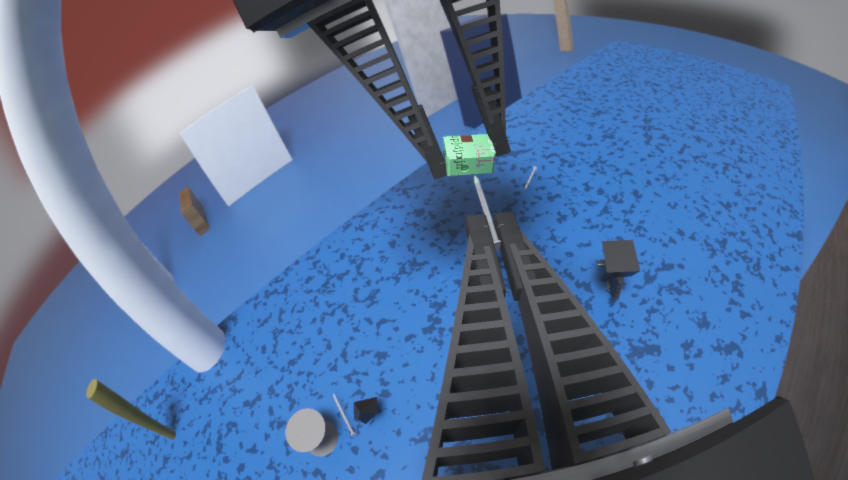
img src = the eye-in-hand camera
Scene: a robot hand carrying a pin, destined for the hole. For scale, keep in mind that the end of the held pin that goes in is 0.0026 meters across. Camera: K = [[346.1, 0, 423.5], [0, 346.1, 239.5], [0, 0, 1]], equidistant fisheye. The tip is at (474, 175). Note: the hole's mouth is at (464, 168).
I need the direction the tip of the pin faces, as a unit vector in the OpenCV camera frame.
[-0.11, -0.77, 0.63]
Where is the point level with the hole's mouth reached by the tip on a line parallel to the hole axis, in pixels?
(471, 163)
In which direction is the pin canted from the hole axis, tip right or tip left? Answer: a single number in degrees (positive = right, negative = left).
-3.0
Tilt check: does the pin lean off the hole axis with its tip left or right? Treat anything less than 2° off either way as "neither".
Left
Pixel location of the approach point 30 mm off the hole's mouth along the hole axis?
(474, 210)
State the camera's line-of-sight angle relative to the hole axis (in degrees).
41.5°
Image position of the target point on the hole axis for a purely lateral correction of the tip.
(467, 180)
